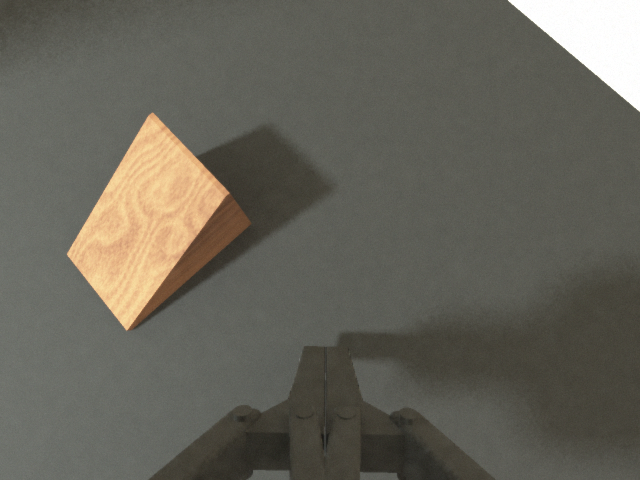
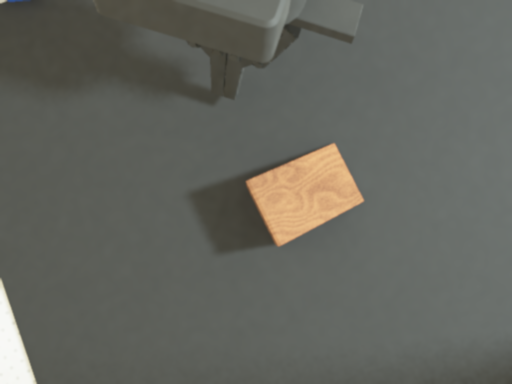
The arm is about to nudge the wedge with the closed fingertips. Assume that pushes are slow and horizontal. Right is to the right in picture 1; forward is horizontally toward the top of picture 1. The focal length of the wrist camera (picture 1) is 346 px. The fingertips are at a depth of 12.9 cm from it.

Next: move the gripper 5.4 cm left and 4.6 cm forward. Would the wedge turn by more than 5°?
No.

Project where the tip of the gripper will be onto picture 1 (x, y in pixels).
[192, 239]

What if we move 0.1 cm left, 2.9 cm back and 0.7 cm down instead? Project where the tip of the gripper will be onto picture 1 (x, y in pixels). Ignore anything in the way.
[322, 439]

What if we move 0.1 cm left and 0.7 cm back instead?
[321, 379]
